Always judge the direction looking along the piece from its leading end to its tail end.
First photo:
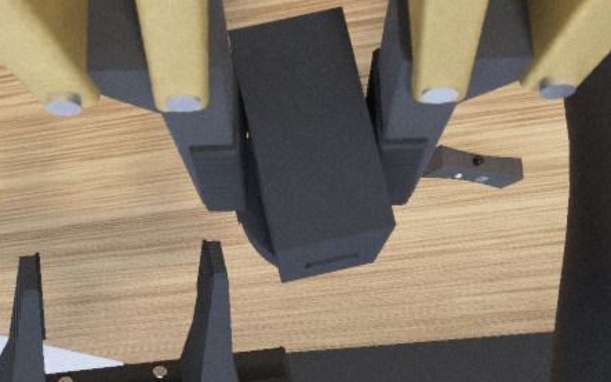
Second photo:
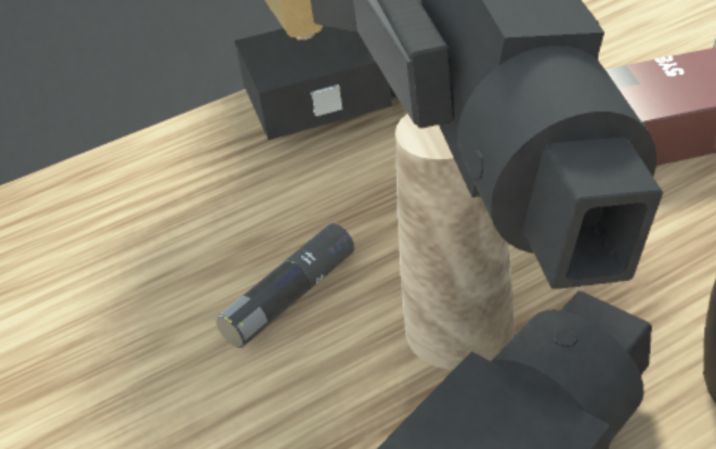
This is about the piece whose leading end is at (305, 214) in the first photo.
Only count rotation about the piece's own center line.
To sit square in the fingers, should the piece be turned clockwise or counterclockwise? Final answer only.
Counterclockwise
